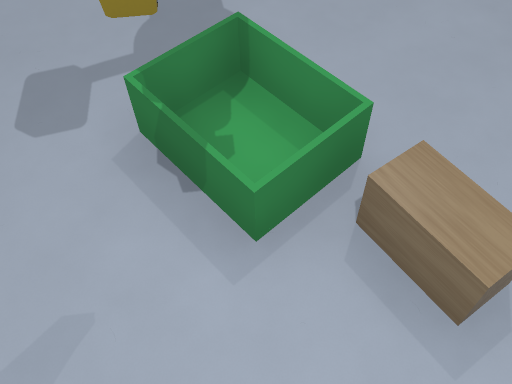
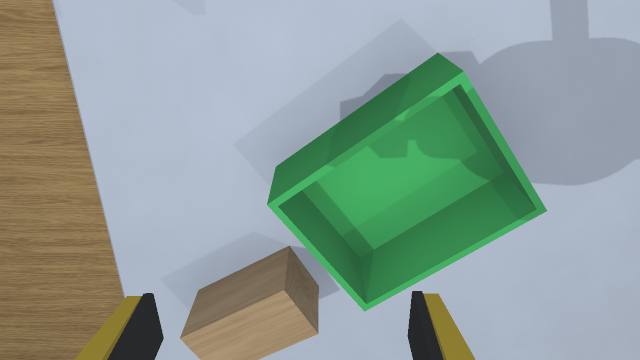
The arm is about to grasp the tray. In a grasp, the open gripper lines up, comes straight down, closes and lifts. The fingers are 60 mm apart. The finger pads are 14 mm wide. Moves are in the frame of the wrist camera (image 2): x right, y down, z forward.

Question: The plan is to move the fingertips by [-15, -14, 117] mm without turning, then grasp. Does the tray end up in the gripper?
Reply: No.

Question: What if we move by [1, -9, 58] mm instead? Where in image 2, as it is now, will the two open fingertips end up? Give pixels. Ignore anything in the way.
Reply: [219, 242] and [379, 240]

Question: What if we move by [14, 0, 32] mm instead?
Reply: [240, 284] and [431, 282]

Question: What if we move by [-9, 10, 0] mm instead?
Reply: [121, 357] and [370, 355]

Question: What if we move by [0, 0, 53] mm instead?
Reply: [213, 269] and [378, 267]

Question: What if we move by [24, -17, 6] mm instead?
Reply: [263, 239] and [500, 237]

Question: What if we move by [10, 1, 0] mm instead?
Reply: [200, 321] and [450, 319]

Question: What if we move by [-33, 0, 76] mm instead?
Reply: [149, 258] and [292, 256]
